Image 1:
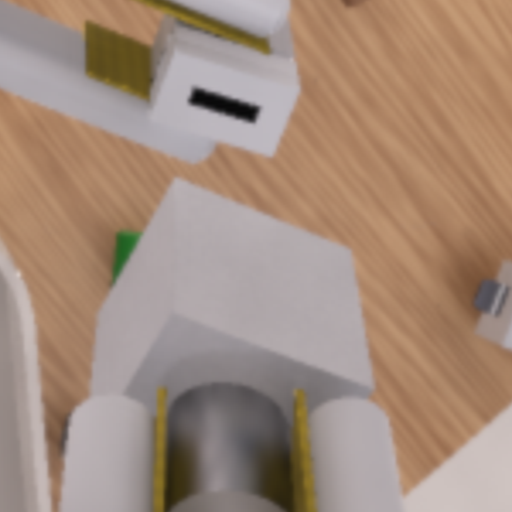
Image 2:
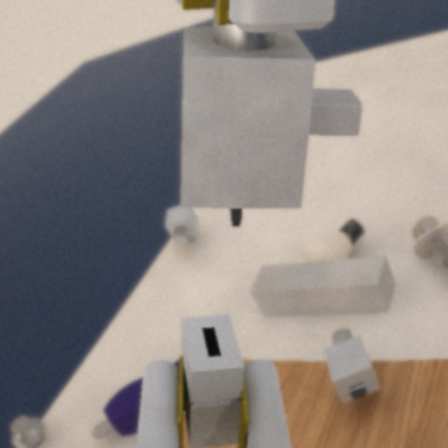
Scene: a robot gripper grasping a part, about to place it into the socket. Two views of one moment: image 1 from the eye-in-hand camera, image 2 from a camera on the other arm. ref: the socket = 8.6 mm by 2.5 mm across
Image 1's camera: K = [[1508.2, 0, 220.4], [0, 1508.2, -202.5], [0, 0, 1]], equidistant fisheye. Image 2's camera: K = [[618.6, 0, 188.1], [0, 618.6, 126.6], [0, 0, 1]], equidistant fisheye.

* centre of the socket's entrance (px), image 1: [224, 105]
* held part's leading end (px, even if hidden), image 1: [222, 245]
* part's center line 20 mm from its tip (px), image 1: [225, 357]
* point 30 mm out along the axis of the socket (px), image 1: [231, 235]
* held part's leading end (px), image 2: [234, 217]
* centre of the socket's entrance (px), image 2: [211, 341]
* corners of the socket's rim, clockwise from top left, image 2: [201, 327], [214, 326], [221, 356], [208, 357]
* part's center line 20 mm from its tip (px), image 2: [240, 105]
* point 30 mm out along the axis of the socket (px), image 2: [216, 204]
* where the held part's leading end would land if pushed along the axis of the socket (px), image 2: [227, 339]
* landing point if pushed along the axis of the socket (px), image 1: [216, 127]
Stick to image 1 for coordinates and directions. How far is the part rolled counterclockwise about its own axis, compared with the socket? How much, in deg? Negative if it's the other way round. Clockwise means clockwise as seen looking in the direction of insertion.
-7
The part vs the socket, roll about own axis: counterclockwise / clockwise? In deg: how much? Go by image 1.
clockwise, 7°
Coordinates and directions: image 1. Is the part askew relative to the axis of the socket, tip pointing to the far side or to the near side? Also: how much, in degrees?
0°
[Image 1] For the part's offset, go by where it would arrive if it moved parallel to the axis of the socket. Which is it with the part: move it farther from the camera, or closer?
Move it closer to the camera, 3.0 mm.
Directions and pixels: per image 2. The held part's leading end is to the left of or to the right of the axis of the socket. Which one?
right
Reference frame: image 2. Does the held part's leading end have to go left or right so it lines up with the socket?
left
